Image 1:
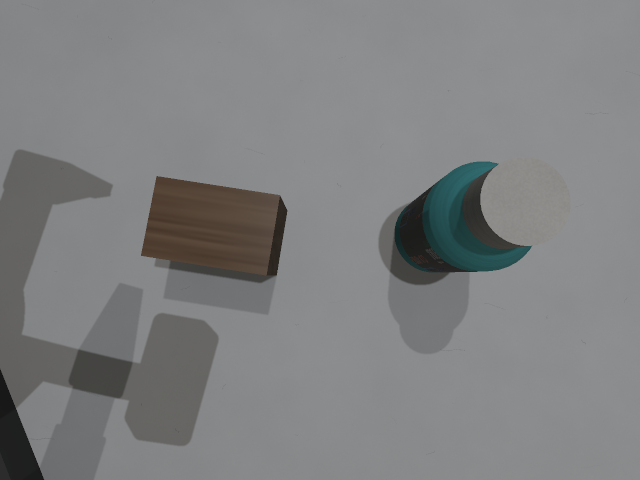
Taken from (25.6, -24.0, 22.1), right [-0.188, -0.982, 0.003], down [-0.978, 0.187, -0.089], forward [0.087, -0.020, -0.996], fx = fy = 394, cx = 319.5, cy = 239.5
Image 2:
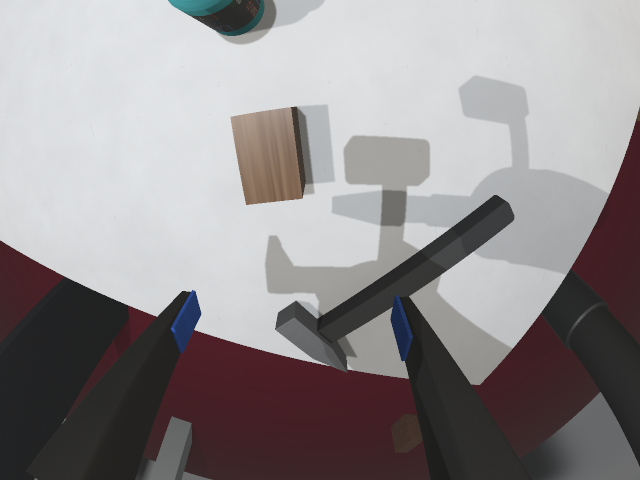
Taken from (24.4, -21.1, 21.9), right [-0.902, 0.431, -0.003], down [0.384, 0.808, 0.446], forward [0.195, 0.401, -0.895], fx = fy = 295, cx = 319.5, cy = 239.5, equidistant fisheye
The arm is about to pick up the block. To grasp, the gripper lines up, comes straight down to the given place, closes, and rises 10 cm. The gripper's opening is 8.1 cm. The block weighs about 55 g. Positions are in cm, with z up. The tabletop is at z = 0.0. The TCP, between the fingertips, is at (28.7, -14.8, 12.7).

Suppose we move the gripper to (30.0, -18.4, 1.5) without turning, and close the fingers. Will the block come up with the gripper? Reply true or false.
true
